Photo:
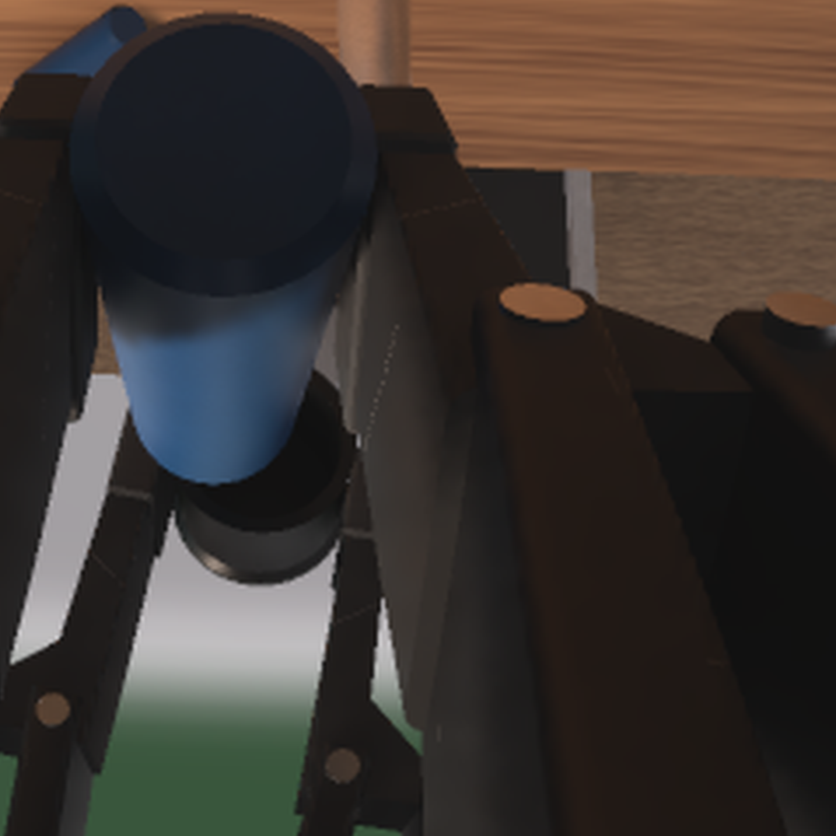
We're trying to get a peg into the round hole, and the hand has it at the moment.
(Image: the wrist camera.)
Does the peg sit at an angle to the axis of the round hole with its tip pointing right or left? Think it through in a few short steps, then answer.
Tip at (213,405)
50 mm back along its center line: (217,303)
If it were straight, that would be at (202,253)
The difference has a component of 14.8 px right
At about 10.05 px/mm, that's 14.8 / 10.05 = 1.5 mm
Its back end leans asin(1.5 / 50) = 2° that way, so its tip points left
So: Left

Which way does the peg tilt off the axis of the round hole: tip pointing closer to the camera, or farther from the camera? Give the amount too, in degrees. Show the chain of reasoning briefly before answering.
If it were straight, the peg would be seen about 18° from end-on
It's seen about 12° from end-on
Its back end leans 18 - 12 = 6° closer to the camera, so its tip points farther from the camera
So: 6 degrees farther

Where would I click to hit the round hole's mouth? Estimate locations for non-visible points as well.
(262,441)

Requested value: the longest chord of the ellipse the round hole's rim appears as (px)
157

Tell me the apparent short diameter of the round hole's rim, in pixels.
150

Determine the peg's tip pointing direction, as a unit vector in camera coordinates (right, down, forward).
[0.00, 0.33, 0.95]

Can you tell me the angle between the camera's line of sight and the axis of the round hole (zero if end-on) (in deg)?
16

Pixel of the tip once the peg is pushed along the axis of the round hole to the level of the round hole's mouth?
(217,446)

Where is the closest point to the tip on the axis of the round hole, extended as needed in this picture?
(264,400)
